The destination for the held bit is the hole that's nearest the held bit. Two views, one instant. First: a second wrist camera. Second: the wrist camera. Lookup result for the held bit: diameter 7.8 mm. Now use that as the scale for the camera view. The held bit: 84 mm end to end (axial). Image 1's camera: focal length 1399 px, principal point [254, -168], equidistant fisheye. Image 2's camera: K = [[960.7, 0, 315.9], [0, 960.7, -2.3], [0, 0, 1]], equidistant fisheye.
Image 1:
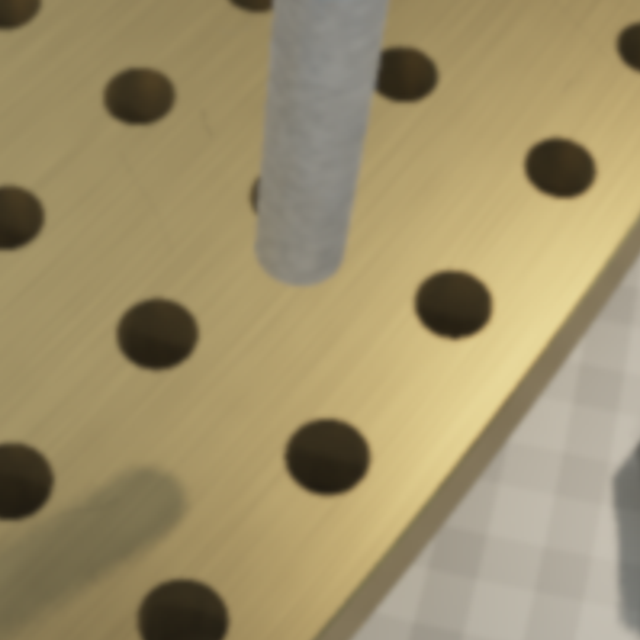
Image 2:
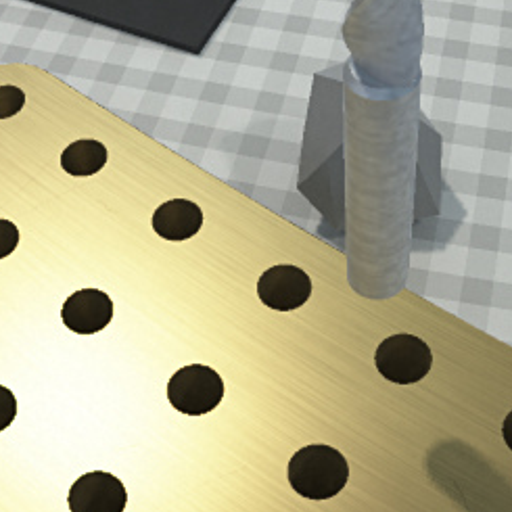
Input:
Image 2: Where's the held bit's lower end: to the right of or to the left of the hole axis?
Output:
left
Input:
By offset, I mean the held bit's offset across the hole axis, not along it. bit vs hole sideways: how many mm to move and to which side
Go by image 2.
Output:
5 mm, right
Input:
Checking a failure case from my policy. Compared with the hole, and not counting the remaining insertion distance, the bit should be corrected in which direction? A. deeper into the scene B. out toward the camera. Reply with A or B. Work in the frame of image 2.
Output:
A
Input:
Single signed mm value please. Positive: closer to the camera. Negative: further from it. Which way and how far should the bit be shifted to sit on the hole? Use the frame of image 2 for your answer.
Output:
-5
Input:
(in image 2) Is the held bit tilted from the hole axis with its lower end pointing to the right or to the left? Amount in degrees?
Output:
right, 2 degrees
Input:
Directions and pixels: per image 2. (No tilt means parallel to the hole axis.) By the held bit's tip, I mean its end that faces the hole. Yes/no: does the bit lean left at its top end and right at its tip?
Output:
yes
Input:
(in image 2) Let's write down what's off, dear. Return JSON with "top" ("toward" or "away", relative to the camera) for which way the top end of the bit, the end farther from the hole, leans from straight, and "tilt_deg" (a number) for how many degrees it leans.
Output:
{"top": "away", "tilt_deg": 2}
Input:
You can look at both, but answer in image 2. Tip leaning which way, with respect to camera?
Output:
Toward the camera.
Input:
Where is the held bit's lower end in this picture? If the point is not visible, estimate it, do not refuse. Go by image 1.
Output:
[299, 252]
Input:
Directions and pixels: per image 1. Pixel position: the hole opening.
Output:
[327, 456]
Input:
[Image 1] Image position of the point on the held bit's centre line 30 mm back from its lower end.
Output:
[327, 26]
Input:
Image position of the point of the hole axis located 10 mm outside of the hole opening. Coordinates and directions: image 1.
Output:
[333, 419]
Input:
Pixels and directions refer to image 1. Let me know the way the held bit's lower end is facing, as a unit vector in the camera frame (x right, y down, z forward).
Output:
[-0.04, 0.75, 0.66]
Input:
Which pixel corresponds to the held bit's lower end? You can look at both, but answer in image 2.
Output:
[377, 277]
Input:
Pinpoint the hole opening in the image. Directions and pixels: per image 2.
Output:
[403, 358]
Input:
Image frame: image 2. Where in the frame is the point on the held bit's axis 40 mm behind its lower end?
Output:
[382, 49]
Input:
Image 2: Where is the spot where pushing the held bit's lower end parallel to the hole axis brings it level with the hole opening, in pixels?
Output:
[368, 384]
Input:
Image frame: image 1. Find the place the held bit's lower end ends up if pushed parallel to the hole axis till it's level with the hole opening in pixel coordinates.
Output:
[287, 406]
